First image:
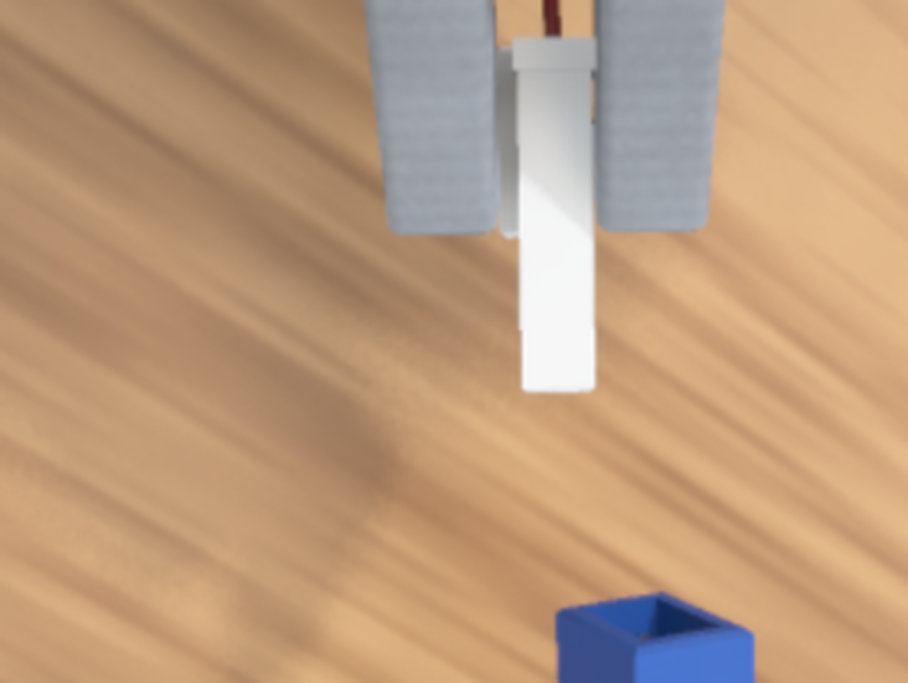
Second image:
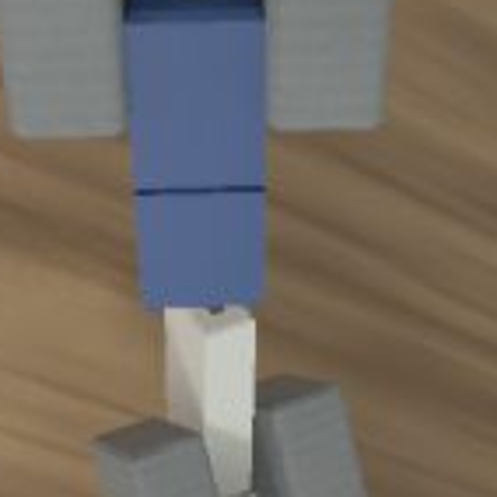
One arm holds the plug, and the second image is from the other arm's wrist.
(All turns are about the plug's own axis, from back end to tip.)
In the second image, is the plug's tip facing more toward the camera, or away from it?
Toward
